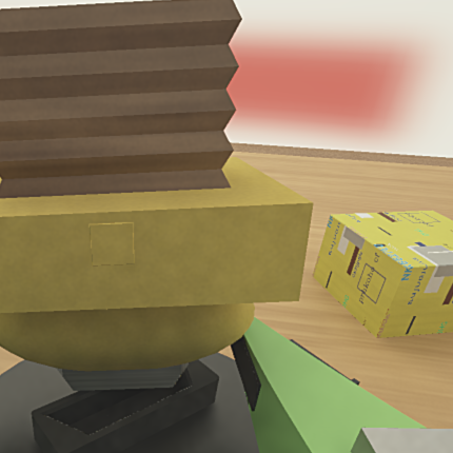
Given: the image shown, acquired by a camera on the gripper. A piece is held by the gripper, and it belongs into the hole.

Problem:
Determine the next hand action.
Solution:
Tilt the piece's top 4° right and 7° towards the camera, pivoting on its bottom. Roll it 34° counterclockwise, as seen from its top. Move the piece 1.9 mm right and 2.6 mm towards the camera. Then slide it straight in.
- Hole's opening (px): (130, 393)
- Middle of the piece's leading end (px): (122, 381)
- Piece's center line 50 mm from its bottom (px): (111, 159)
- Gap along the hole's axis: 1.5 mm
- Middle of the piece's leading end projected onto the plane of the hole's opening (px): (122, 385)
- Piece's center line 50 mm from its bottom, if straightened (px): (130, 166)
